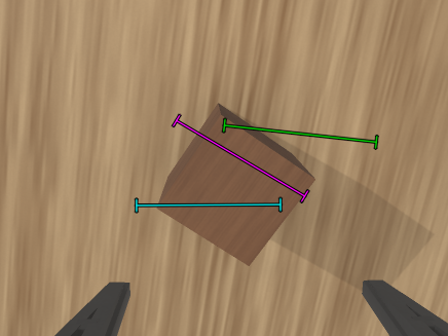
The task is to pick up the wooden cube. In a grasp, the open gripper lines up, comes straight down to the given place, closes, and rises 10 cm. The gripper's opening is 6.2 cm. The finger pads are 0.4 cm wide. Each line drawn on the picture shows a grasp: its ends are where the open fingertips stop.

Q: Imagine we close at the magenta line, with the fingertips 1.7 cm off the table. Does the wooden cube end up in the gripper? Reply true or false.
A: true
